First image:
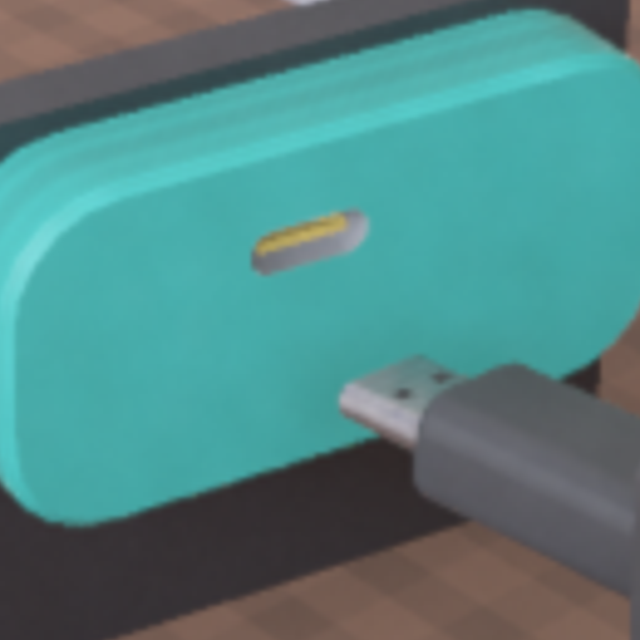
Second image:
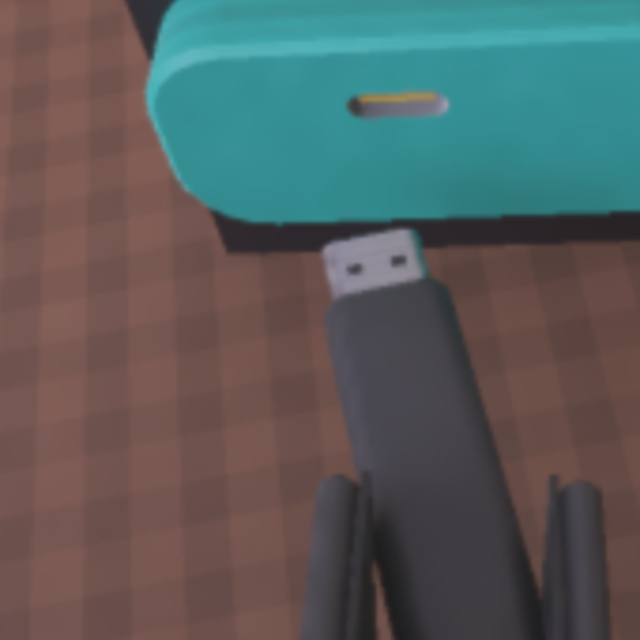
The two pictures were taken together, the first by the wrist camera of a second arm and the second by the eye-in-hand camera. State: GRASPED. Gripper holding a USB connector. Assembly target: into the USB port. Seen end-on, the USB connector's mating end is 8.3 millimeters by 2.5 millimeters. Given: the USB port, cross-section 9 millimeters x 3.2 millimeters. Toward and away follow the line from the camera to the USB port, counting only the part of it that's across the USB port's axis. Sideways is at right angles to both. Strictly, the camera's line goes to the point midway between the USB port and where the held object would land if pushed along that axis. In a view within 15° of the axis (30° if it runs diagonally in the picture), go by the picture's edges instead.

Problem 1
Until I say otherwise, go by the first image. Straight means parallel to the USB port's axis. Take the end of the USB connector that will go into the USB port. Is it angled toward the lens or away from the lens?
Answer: Toward the lens

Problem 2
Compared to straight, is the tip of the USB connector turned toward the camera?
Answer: Yes

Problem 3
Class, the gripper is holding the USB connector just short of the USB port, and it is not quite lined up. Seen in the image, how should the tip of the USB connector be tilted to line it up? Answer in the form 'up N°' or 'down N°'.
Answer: up 12.5°

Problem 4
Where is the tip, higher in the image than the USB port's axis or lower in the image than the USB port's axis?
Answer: lower

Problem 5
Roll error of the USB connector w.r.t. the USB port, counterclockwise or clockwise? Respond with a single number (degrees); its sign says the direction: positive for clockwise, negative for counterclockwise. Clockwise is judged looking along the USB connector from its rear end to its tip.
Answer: 6.6

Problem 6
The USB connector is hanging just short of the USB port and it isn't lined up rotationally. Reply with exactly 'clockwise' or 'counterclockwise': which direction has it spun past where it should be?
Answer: clockwise
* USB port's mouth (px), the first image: [309, 242]
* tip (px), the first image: [379, 384]
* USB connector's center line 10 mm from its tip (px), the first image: [504, 444]
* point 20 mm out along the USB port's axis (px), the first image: [483, 386]
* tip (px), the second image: [369, 242]
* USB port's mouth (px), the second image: [396, 105]
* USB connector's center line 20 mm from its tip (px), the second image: [422, 449]
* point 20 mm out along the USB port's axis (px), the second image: [380, 300]
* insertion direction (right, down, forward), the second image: [0.04, -0.76, 0.65]
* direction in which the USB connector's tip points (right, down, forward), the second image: [-0.24, -0.70, 0.67]
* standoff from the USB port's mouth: 11.9 mm
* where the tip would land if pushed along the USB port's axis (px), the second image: [379, 132]
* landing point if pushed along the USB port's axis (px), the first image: [280, 299]

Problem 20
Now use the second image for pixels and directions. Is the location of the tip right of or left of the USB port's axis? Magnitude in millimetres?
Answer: 1.3 mm left

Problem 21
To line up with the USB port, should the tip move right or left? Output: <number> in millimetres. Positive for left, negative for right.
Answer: -1.3

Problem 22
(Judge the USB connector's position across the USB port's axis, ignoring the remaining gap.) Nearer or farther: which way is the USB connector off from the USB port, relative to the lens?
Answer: Farther

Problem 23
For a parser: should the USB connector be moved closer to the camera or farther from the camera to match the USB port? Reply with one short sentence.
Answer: It should be moved closer to the camera.
